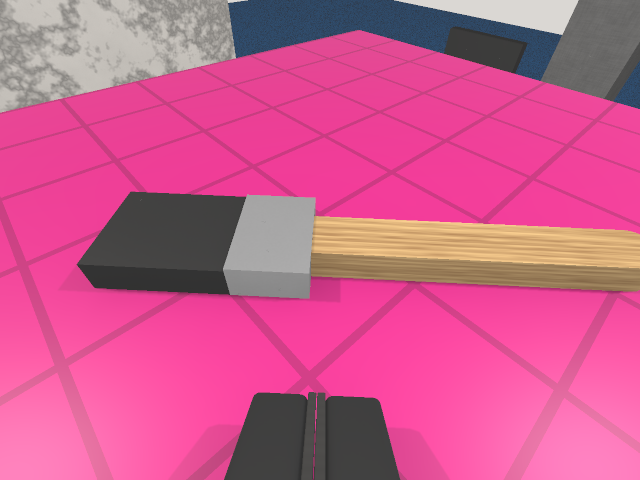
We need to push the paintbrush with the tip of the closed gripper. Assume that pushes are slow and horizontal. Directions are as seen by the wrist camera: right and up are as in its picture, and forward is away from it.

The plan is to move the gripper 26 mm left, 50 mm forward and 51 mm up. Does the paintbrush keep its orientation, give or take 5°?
No
